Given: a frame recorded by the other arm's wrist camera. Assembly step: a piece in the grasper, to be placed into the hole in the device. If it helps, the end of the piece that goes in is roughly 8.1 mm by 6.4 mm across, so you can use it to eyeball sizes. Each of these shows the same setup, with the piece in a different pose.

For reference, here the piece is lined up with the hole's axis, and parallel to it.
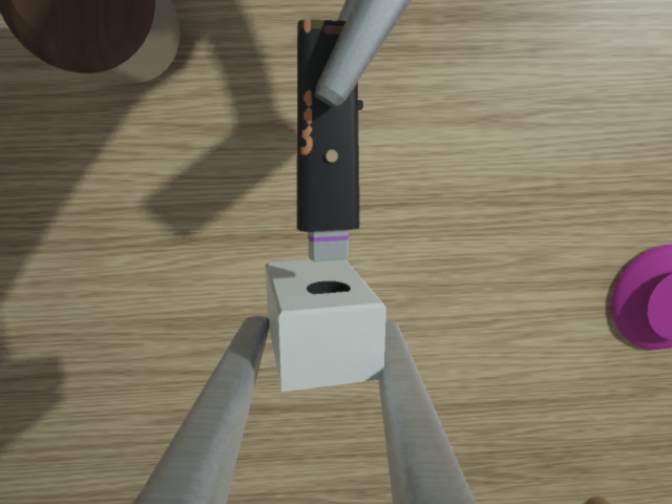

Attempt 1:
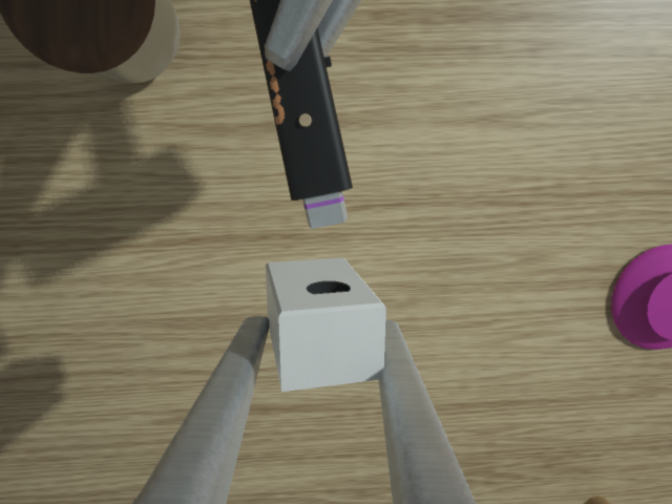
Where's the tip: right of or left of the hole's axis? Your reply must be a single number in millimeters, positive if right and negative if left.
0.0
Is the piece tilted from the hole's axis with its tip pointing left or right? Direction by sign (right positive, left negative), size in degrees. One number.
12
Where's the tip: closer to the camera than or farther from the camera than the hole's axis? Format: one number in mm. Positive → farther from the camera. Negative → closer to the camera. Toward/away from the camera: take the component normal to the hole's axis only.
1.8
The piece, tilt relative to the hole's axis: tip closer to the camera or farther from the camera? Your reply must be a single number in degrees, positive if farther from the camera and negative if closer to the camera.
2
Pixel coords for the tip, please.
(328, 222)
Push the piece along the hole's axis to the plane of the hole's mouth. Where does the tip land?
(328, 285)

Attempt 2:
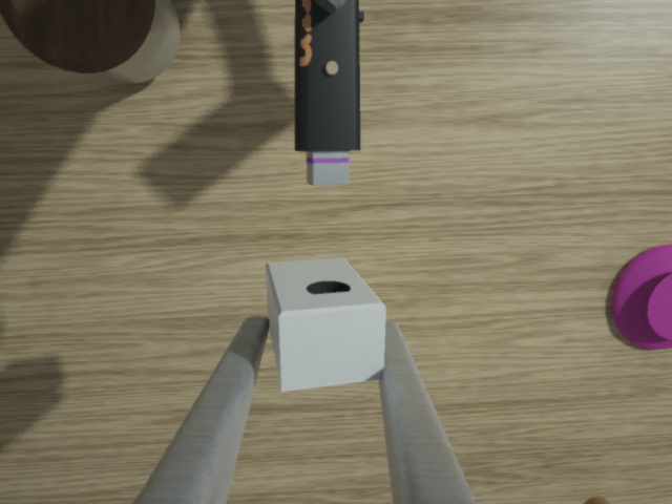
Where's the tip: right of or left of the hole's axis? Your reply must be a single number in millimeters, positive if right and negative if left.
0.0
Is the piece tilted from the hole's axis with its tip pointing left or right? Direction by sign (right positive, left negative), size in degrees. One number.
0
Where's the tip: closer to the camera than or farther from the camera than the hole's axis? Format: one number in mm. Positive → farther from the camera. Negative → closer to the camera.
0.0
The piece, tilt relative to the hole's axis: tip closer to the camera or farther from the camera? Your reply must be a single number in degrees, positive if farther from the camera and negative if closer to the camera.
0
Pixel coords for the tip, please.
(327, 183)
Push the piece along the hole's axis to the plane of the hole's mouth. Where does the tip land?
(328, 288)
